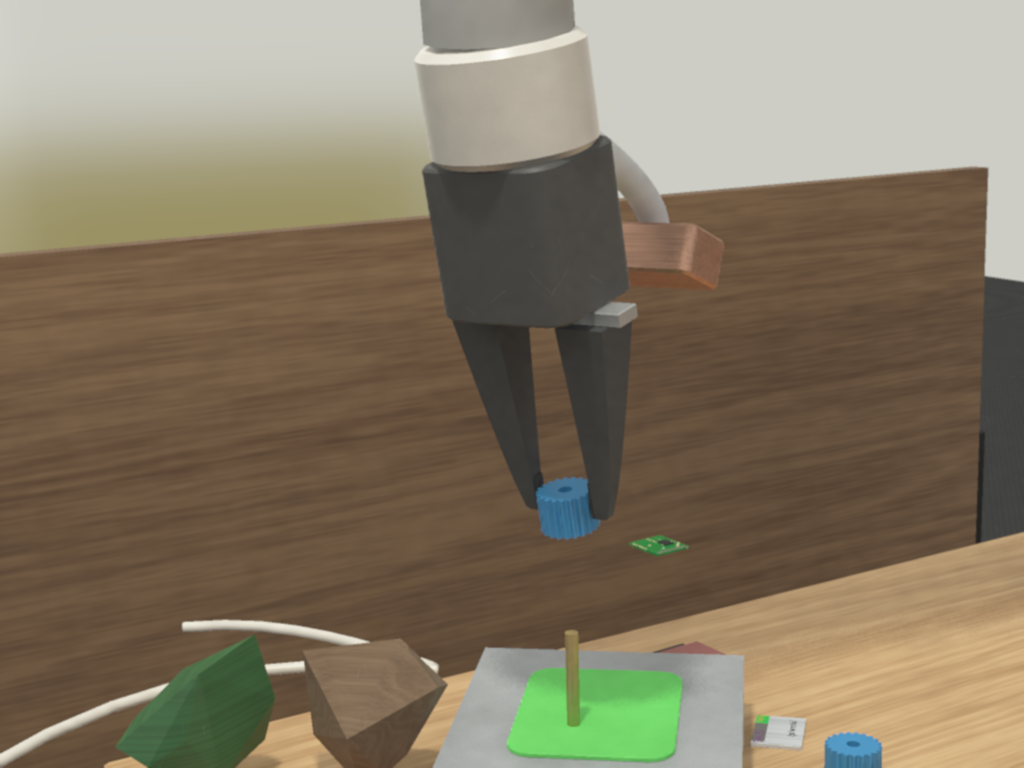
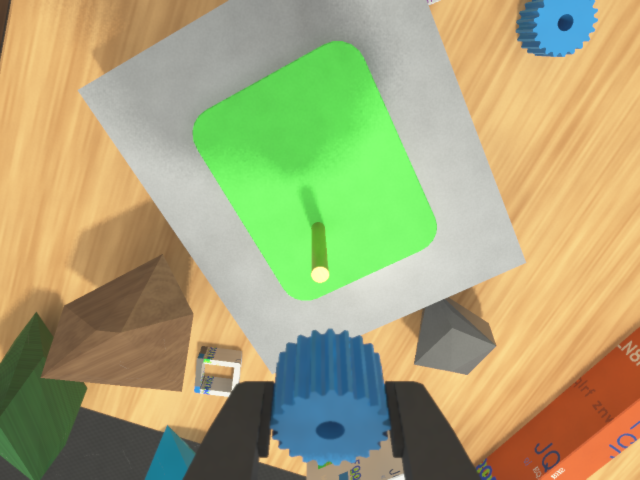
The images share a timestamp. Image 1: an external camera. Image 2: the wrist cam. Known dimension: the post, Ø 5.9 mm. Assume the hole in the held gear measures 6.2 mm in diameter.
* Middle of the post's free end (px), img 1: (571, 632)
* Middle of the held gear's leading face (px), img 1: (570, 526)
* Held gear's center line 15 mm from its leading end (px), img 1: (566, 494)
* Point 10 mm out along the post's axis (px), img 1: (571, 611)
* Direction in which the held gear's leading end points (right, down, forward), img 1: [0.15, 0.93, 0.33]
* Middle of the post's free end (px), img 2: (320, 274)
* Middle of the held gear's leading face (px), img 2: (328, 367)
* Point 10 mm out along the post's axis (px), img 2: (320, 288)
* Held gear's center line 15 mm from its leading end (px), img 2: (330, 420)
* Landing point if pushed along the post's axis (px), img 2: (323, 275)
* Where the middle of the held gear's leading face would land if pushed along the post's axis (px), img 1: (573, 633)
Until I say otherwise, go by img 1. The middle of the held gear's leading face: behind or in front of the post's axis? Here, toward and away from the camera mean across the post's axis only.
In front
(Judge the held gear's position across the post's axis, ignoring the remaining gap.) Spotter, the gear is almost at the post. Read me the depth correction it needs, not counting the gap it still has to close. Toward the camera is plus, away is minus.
-0.9 mm
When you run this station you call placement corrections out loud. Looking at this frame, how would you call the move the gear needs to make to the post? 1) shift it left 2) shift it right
1
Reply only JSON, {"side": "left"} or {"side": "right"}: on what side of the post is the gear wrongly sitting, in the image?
{"side": "right"}
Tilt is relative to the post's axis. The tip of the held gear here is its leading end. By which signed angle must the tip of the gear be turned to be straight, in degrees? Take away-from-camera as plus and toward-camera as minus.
-8°
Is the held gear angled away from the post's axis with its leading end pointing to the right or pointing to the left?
Right
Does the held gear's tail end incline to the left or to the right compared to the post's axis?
Left
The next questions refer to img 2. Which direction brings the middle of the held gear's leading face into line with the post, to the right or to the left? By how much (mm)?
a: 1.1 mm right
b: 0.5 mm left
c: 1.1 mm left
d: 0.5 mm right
c
